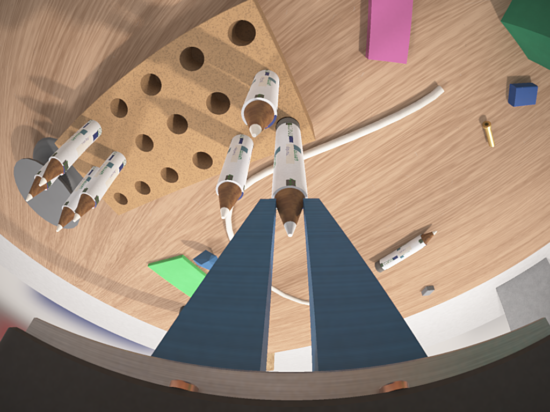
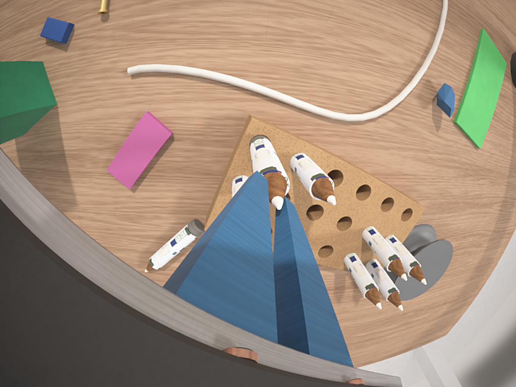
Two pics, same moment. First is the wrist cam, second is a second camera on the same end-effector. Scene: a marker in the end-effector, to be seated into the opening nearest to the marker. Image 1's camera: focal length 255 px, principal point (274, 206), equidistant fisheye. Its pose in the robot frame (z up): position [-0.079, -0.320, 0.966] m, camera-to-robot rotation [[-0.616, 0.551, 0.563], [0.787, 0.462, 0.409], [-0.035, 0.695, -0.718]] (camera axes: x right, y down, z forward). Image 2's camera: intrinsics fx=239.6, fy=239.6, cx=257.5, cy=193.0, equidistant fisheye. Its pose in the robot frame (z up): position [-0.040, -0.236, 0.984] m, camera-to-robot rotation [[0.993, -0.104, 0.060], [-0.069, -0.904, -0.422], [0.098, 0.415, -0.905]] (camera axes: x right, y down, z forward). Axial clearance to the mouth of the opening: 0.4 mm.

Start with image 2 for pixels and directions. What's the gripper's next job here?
It's lined up and straight, so slide it straight in.
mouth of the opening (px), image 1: (287, 127)
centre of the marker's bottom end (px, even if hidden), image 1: (288, 127)
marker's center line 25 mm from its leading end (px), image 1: (288, 147)
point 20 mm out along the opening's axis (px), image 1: (287, 143)
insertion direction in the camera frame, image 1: [0.04, -0.69, 0.72]
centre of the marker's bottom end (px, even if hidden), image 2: (260, 145)
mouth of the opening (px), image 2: (260, 145)
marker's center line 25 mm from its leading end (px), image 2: (263, 155)
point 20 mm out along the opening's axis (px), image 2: (263, 152)
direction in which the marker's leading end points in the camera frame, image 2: [-0.07, -0.44, 0.90]
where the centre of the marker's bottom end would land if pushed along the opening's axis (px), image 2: (260, 145)
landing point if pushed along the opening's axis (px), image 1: (288, 127)
